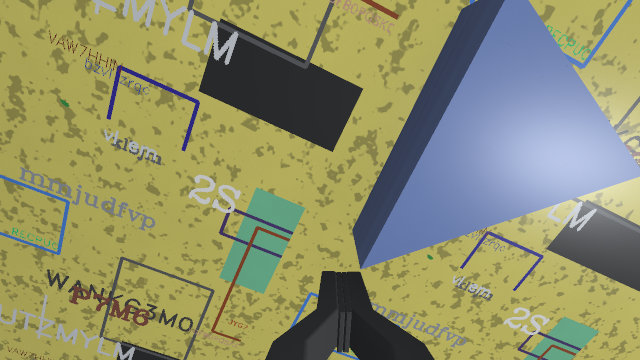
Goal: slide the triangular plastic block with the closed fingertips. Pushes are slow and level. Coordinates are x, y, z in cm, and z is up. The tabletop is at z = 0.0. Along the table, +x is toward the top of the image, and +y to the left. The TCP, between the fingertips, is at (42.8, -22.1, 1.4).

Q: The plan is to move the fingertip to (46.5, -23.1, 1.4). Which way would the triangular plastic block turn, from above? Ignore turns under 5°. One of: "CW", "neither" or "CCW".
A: CW

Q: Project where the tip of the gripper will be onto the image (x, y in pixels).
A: (367, 215)

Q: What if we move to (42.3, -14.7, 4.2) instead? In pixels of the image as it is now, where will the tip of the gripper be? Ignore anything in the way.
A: (142, 352)

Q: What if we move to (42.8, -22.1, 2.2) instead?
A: (341, 303)

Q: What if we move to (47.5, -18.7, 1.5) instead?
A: (258, 194)
